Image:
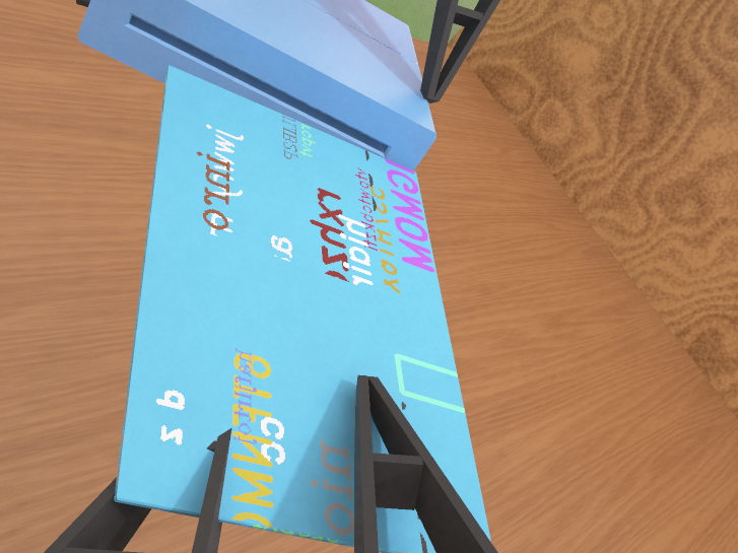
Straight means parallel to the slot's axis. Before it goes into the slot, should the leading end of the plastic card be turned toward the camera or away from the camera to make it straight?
away
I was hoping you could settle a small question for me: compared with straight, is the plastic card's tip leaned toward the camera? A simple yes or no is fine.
Yes
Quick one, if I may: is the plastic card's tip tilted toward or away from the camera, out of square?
Toward
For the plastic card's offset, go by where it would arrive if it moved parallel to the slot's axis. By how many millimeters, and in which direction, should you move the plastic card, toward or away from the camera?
5 mm toward the camera
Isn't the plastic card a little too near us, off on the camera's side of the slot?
No
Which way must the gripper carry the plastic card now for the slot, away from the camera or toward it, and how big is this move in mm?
Toward the camera, 5 mm.
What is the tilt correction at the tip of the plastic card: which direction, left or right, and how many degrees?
Right, 4°
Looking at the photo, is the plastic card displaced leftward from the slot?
No
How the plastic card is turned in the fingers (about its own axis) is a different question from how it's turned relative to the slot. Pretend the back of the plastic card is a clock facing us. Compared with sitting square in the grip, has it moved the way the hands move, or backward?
It has moved the way the hands move, 26°.
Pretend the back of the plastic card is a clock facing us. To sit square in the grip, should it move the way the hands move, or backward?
It should move backward, 26°.
